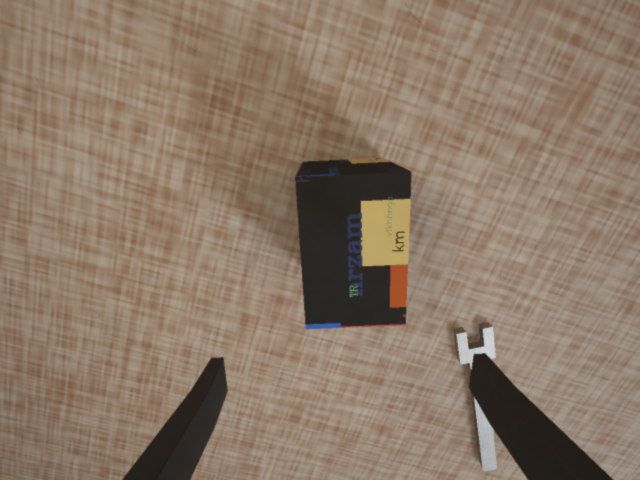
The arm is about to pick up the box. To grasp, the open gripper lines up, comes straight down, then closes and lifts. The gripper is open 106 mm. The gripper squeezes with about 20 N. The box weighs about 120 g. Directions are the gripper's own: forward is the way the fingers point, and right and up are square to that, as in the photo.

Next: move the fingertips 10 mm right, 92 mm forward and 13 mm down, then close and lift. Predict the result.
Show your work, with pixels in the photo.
Open fingertips: (276, 298) and (427, 296)
Their height above the table: 50 mm
Way in: clear.
The fingers overlap it by 36 mm from their tips.
Width at the pads: 60 mm
Once gripped, the pads press on it head-on.
Weight: about 120 g
Center of mass: (348, 233), 44 mm horizontally from the middle of where it's gripped
The pads can hold that.
Answer: It's held firmly, and lifts cleanly.

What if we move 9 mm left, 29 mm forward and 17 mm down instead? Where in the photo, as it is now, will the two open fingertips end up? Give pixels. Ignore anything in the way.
(226, 363) and (426, 360)

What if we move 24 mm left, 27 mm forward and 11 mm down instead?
(196, 356) and (400, 353)
